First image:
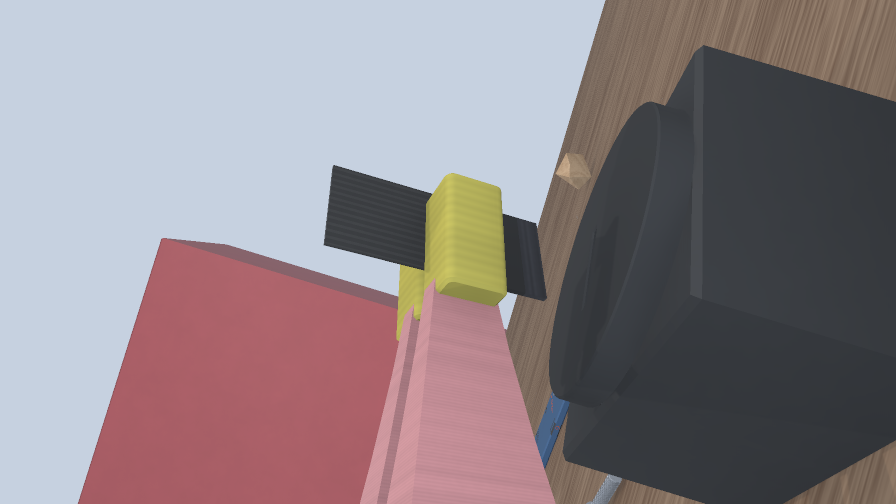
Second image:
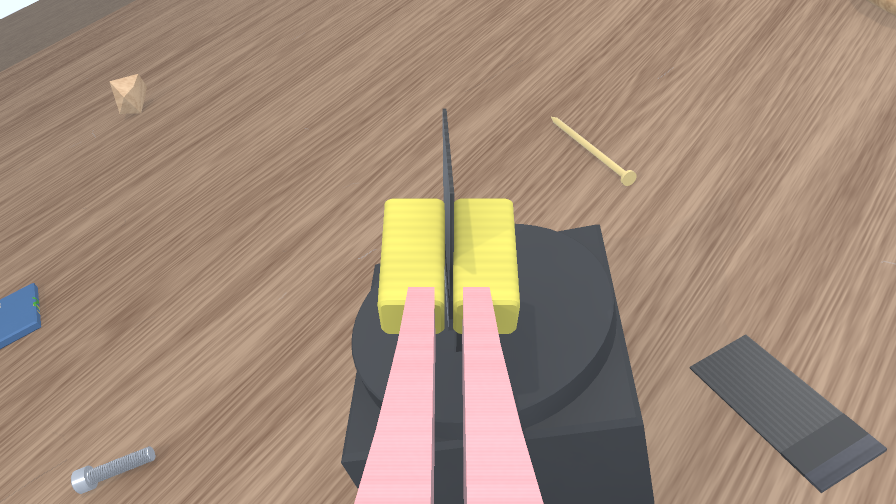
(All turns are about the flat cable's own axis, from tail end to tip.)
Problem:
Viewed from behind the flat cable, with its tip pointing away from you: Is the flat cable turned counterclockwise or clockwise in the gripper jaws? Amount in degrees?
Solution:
3.8 degrees counterclockwise

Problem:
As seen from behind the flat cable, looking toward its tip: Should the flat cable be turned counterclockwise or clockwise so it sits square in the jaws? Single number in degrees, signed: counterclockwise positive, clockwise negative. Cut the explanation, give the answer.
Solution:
-3.8

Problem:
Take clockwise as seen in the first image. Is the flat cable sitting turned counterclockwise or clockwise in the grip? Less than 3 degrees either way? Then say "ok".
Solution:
Counterclockwise
